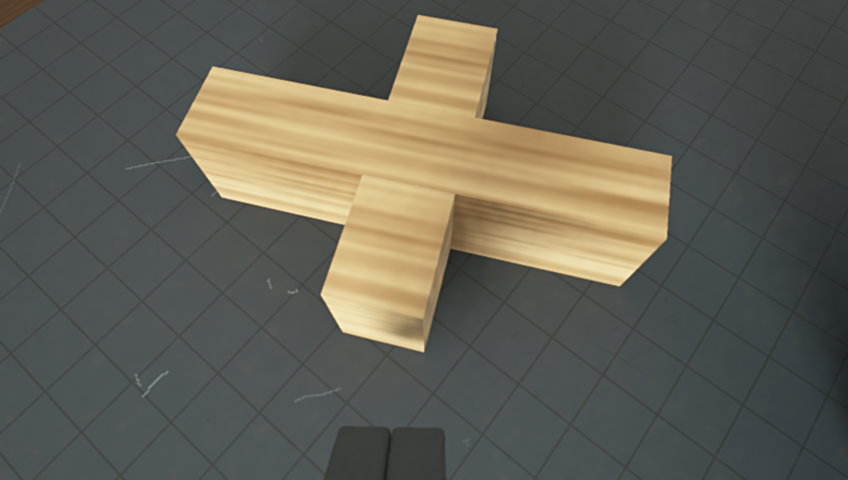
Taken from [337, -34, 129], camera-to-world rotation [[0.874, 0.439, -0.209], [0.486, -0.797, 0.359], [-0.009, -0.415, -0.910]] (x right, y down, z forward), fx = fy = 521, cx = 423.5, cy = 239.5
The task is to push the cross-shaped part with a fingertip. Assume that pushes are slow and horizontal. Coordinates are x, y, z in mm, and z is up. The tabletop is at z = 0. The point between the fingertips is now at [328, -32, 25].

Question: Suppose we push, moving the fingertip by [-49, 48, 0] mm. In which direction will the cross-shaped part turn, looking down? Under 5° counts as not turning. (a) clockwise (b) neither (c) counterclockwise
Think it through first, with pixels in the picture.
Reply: The push goes from [391, 445] to [315, 149].
In the picture, it goes mostly up.
The center of mass is at [421, 178]. Projected to the push's height, it's at [420, 156].
The push's line passes left of the center of mass.
Pushing up, left of the center of mass, turns it clockwise.
Answer: a
